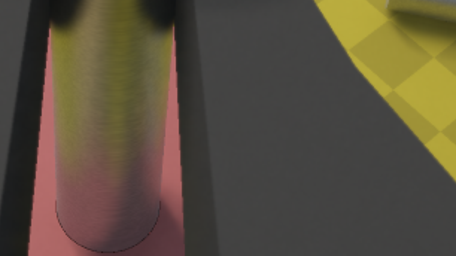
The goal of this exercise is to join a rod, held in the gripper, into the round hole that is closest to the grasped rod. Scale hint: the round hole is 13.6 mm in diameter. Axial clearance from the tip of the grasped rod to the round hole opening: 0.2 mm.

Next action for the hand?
It's lined up and straight, so guide it straight in.
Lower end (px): [107, 204]
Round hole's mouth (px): [107, 204]
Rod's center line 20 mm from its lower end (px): [109, 120]
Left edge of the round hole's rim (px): [55, 203]
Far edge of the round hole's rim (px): [108, 157]
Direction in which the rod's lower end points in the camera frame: [-0.03, 0.69, 0.72]
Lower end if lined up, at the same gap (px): [107, 203]
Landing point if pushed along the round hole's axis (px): [107, 204]
